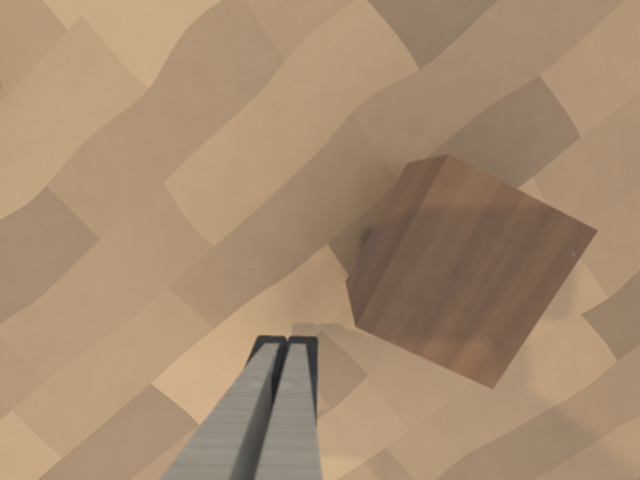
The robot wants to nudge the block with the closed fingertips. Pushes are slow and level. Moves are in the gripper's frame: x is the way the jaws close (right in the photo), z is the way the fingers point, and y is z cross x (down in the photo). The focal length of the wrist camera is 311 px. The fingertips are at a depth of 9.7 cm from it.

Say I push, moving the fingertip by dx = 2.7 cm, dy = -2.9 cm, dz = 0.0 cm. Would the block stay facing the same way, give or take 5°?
No
